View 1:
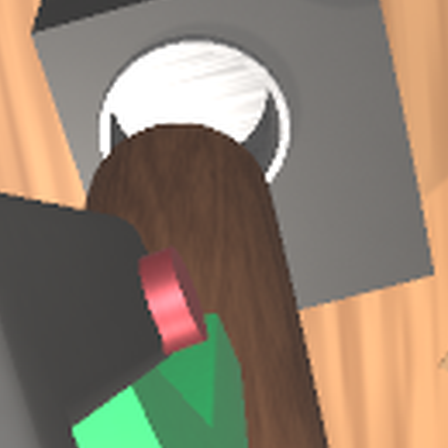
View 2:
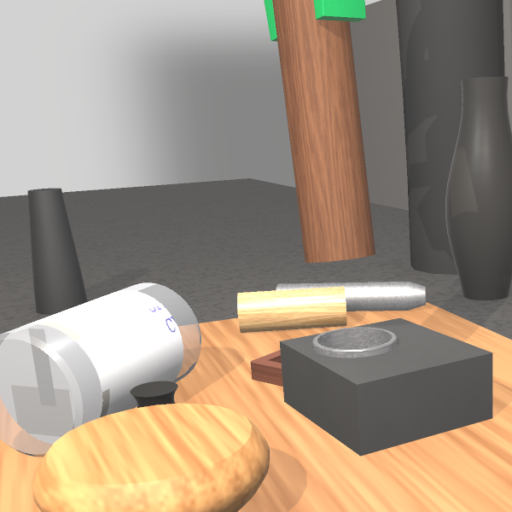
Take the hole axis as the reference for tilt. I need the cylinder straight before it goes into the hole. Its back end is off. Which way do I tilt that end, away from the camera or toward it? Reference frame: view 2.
Toward the camera.
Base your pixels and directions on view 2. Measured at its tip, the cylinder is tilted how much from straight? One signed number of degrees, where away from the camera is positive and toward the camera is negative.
-7°
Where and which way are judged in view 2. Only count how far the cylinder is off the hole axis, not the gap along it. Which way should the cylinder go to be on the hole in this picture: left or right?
right
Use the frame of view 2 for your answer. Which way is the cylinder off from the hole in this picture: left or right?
left
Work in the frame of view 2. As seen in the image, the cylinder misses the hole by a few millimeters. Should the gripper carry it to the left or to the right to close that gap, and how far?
To the right, 4.2 mm
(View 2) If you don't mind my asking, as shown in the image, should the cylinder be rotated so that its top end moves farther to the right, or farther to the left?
Its top end should move 4° farther to the right.
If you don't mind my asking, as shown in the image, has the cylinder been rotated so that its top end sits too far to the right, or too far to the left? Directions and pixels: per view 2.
Its top end sits 4° too far to the left.
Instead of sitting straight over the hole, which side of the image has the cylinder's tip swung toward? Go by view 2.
Right
